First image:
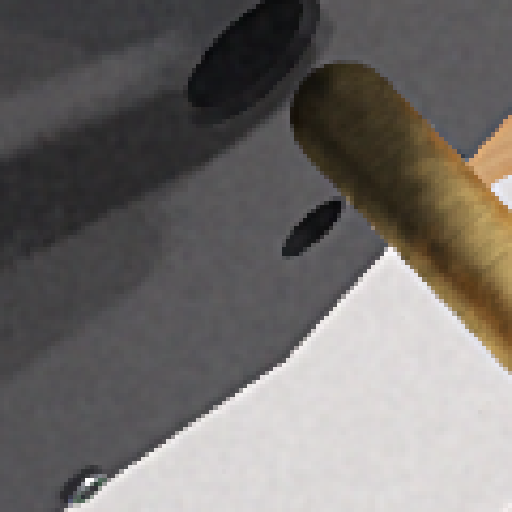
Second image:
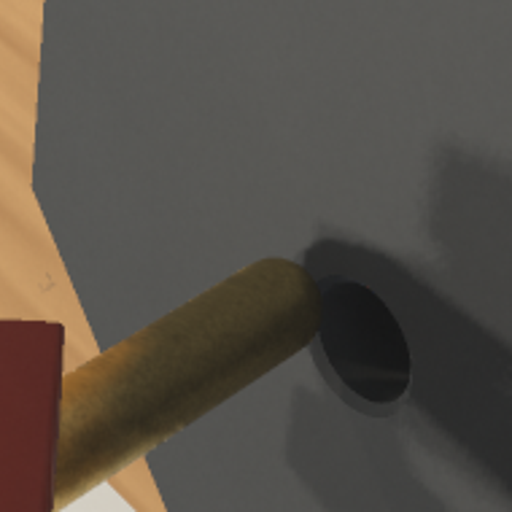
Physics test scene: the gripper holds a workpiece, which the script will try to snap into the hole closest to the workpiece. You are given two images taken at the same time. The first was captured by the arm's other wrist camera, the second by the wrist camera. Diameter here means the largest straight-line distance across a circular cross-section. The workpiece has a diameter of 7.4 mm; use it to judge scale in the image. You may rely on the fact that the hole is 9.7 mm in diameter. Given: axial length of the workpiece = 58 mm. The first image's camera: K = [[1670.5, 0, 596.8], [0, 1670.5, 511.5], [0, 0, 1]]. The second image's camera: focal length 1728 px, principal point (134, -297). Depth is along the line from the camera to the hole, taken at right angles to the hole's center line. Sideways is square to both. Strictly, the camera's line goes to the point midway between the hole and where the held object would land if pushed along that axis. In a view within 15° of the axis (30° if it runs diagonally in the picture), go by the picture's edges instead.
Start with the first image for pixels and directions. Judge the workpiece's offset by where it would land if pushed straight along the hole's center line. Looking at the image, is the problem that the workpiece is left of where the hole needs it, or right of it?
It's right of it.

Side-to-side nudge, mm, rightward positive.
-1.8 mm

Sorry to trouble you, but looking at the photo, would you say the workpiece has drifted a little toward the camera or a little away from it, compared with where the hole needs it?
away

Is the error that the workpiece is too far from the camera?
Yes

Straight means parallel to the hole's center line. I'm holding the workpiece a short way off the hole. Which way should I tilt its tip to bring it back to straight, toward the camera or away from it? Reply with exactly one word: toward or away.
toward
